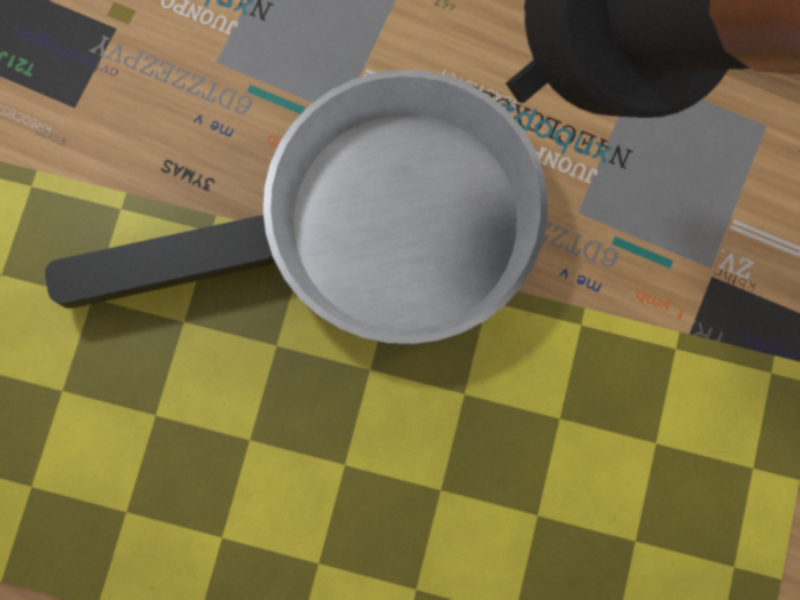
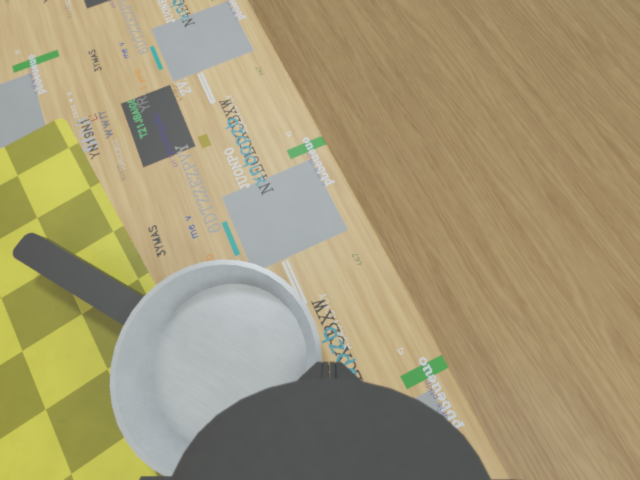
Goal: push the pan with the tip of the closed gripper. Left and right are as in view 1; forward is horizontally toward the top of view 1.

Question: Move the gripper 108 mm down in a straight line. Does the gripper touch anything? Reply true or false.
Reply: true
